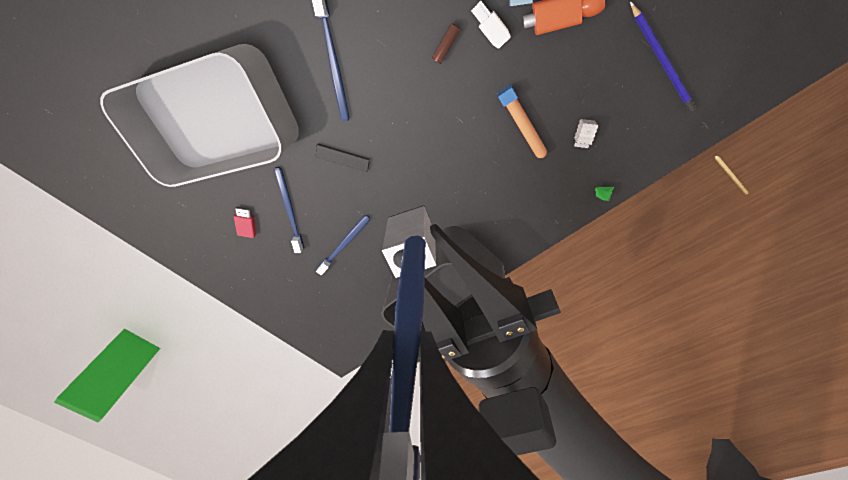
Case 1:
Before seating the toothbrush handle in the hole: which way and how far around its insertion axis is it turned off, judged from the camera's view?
clockwise 14°
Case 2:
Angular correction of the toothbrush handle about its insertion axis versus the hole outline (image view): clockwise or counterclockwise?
counterclockwise
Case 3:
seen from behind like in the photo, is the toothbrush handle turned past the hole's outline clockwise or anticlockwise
clockwise
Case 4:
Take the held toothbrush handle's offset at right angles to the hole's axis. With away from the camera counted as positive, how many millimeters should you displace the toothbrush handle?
14.2 mm
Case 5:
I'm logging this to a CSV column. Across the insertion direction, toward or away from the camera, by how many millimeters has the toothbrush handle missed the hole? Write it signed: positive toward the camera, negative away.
14.2
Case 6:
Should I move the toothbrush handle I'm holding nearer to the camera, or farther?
I should move it farther.
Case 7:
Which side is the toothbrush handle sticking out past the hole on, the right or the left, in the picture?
right
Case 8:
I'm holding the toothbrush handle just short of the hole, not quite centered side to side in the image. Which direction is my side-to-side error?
Rightward.
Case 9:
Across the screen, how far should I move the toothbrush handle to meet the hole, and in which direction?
2.4 mm to the left
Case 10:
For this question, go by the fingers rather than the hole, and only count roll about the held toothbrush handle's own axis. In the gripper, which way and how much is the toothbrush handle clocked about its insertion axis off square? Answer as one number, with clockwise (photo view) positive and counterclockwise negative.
-9°
